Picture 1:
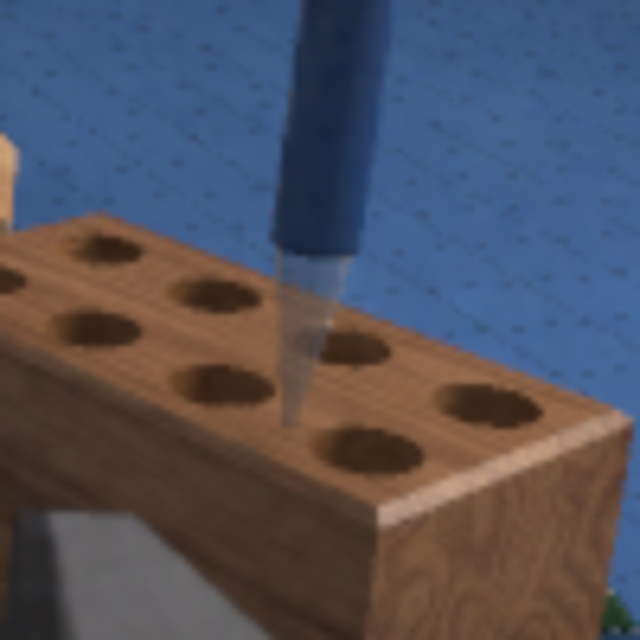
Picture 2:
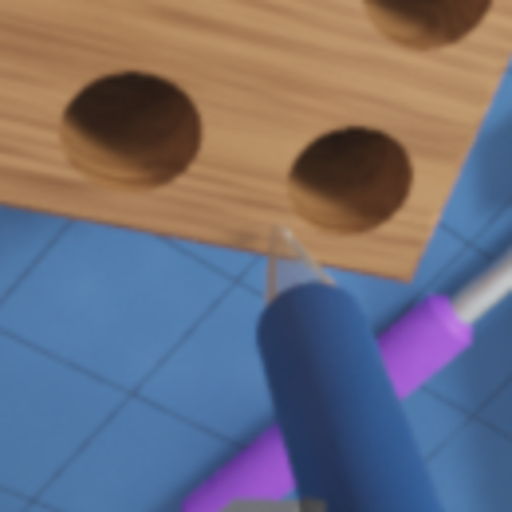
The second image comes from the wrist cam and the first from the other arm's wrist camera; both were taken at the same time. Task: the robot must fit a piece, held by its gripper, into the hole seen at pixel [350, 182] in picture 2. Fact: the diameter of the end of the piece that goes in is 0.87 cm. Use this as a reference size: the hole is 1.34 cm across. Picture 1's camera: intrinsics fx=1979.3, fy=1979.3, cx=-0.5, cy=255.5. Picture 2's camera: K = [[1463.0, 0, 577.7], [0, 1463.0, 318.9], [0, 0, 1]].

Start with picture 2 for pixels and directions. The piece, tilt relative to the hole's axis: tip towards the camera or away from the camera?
away
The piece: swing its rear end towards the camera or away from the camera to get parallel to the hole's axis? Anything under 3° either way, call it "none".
away
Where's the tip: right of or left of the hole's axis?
left
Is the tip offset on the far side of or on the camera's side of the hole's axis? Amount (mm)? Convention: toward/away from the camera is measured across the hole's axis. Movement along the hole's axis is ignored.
far side, 1.6 mm
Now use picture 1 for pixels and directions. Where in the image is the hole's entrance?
[365, 450]
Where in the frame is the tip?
[289, 425]
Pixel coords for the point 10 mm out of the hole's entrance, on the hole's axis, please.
[375, 369]
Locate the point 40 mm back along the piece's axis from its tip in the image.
[338, 76]
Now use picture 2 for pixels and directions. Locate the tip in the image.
[278, 232]
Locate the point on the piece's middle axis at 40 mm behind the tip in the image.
[348, 442]
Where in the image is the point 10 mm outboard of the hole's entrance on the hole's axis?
[370, 234]
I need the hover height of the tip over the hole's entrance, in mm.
2.4 mm
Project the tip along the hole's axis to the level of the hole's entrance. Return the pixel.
[274, 220]
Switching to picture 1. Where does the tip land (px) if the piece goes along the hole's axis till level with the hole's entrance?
[287, 445]
